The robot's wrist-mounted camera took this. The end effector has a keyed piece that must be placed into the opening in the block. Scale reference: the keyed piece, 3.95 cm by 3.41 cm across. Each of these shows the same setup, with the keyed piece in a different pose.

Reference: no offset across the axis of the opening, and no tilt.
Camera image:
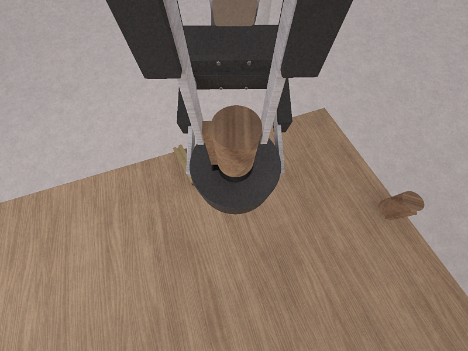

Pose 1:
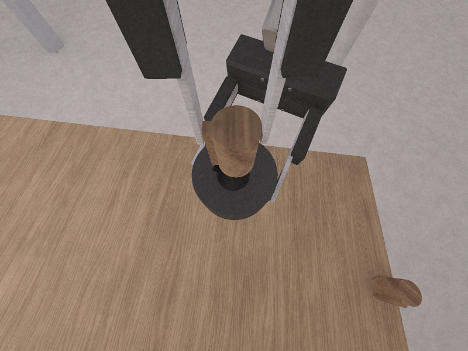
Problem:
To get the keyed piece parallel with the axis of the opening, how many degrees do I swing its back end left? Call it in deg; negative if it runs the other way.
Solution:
-1
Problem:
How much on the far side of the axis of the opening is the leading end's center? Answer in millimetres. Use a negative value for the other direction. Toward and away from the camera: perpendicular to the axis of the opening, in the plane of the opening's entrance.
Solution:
4.7
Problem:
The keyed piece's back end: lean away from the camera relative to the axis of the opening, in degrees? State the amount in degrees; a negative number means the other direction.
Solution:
0
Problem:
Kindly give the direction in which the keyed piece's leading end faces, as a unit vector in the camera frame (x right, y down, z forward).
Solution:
[0.01, 0.34, 0.94]
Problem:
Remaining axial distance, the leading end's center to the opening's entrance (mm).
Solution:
Hard to tell from this far: about 15 to 35 mm. A closer look would settle it.

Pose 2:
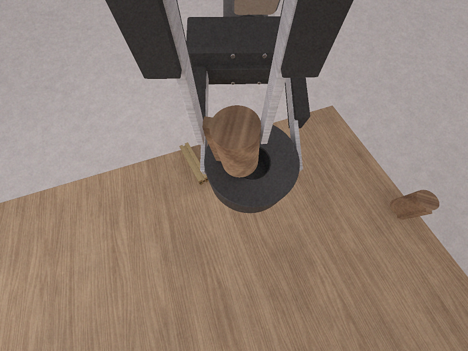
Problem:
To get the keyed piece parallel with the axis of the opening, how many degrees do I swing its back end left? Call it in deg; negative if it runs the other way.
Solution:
-5
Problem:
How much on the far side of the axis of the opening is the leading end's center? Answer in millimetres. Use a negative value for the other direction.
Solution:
-2.6
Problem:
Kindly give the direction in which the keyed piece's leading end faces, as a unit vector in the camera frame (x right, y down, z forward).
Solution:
[0.09, 0.34, 0.94]
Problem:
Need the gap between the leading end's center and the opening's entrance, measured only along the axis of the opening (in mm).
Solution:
3.9 mm

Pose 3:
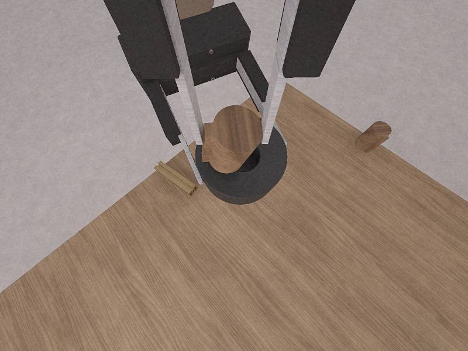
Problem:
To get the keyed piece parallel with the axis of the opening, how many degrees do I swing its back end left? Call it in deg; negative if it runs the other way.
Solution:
11
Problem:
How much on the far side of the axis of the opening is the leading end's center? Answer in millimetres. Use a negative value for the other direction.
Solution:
-5.9
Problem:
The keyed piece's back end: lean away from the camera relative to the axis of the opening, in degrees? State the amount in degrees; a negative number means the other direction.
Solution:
-3
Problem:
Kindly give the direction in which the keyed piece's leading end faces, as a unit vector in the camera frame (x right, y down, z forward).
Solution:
[-0.20, 0.24, 0.95]
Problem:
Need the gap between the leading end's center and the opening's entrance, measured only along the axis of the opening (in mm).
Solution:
8.0 mm
